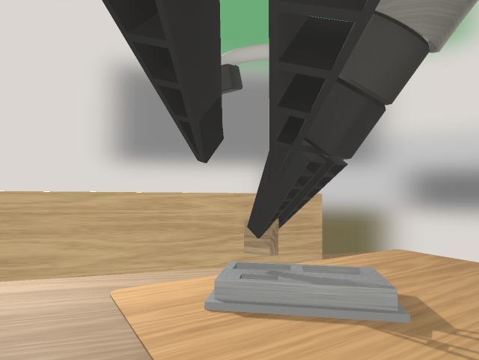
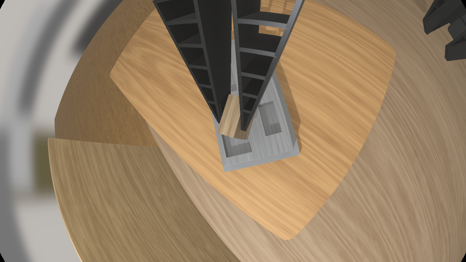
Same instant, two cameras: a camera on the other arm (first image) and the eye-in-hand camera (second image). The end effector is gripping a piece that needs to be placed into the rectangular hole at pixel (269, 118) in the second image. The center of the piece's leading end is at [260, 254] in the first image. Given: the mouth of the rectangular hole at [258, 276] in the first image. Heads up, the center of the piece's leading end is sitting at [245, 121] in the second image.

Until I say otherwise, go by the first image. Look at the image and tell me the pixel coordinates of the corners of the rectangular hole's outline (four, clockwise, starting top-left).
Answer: [241, 273], [278, 275], [277, 280], [239, 278]
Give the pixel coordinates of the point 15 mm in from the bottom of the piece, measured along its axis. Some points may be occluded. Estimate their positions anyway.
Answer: [261, 239]
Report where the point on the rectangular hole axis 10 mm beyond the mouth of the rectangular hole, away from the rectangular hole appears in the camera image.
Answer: [259, 266]
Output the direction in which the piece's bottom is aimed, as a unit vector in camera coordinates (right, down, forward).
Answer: [-0.03, 0.99, -0.13]
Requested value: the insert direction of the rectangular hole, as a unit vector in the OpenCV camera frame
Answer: [-0.01, 1.00, -0.03]
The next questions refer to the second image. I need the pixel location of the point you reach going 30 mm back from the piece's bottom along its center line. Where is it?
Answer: [234, 116]
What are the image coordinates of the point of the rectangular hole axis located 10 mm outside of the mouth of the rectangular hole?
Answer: [268, 116]
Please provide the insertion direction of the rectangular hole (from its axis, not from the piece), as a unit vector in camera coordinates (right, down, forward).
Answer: [0.29, 0.11, 0.95]
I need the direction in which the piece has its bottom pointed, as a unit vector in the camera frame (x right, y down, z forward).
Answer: [0.38, 0.09, 0.92]
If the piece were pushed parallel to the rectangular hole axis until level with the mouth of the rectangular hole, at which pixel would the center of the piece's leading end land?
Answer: [248, 124]
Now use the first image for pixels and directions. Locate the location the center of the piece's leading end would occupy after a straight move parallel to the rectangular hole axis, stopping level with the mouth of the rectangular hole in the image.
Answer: [260, 270]
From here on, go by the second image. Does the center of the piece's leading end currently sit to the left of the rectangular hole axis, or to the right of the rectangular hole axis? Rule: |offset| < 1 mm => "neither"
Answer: left
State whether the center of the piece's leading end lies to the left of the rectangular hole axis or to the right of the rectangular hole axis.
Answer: left
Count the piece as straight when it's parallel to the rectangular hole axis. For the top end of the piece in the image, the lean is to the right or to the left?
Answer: left
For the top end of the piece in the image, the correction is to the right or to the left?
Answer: right
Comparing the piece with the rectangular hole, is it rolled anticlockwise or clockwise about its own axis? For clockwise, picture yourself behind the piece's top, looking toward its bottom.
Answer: clockwise
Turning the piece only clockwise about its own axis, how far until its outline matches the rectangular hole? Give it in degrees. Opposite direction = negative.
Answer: -31
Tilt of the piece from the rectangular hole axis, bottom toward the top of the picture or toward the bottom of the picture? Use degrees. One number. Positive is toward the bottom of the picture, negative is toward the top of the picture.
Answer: -1
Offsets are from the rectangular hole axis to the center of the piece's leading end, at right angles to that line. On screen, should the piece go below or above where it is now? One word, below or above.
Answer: above
